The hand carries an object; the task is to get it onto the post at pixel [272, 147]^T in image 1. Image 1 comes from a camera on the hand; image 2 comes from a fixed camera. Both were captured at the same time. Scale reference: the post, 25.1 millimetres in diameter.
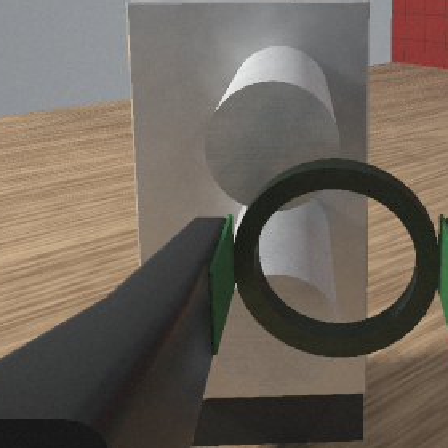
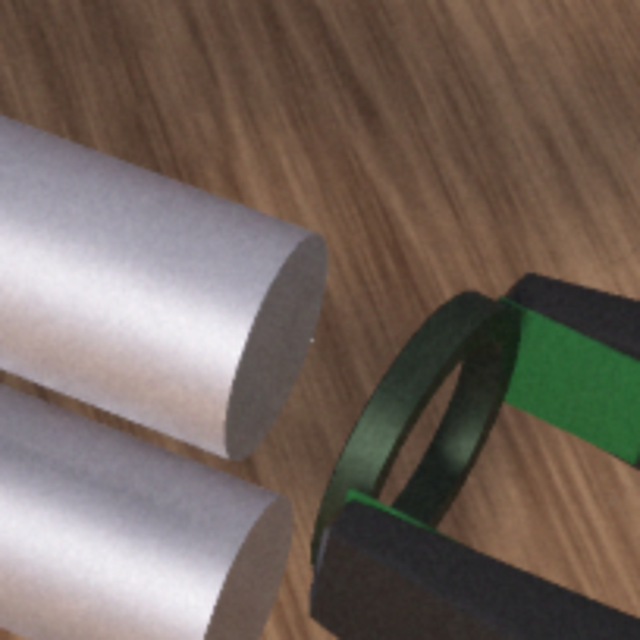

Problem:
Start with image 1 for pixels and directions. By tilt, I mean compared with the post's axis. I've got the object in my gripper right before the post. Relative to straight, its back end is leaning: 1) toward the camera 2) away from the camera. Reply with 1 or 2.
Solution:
2
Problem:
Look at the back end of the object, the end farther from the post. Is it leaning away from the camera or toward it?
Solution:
Away
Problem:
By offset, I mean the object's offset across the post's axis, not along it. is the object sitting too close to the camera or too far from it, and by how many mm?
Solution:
too far from the camera, 16.6 mm
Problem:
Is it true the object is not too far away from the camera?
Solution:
No
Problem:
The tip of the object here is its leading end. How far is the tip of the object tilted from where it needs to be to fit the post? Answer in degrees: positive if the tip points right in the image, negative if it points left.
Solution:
+7°
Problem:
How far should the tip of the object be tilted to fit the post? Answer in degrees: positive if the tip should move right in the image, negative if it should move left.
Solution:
-7°
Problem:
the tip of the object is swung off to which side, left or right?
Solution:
right
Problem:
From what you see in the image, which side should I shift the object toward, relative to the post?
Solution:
The left
